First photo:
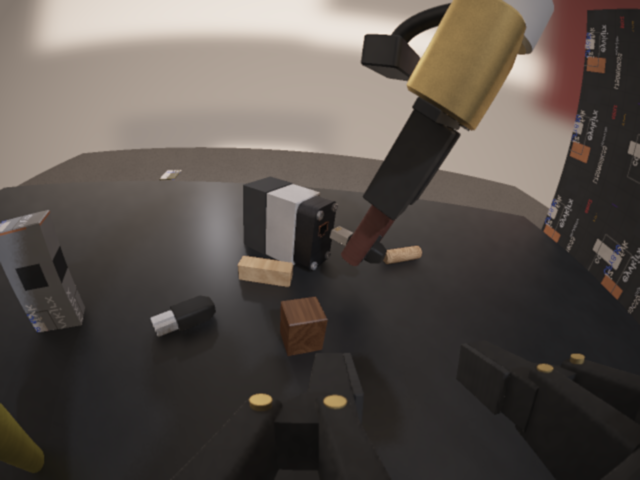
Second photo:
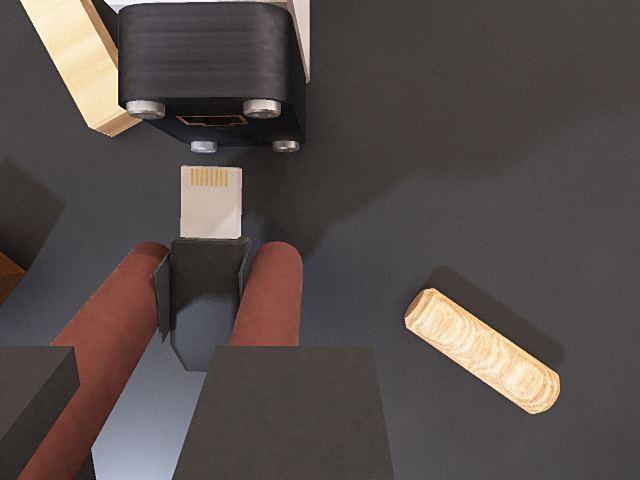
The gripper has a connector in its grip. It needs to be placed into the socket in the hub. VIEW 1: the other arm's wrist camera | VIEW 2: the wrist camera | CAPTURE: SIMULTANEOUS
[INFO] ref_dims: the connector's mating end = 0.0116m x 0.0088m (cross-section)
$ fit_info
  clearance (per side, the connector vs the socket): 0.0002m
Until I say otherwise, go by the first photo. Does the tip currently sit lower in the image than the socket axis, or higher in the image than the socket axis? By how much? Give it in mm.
higher, 0.9 mm
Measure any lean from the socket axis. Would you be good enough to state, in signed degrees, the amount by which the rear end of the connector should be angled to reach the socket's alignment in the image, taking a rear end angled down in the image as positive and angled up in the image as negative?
-6°
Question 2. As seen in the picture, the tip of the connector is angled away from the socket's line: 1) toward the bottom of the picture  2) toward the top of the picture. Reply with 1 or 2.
2
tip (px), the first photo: (334, 231)
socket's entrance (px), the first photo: (323, 228)
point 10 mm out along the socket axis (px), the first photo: (334, 232)
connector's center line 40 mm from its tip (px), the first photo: (379, 255)
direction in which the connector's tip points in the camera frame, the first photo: [-0.80, -0.44, 0.41]
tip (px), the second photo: (212, 166)
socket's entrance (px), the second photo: (213, 120)
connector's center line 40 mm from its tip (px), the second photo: (210, 351)
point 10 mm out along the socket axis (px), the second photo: (213, 167)
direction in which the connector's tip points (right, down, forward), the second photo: [0.03, -0.99, -0.10]
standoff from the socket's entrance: 10.0 mm
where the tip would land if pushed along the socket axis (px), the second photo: (212, 119)
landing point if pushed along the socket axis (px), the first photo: (323, 227)
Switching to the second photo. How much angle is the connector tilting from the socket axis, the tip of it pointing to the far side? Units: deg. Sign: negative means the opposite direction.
-6
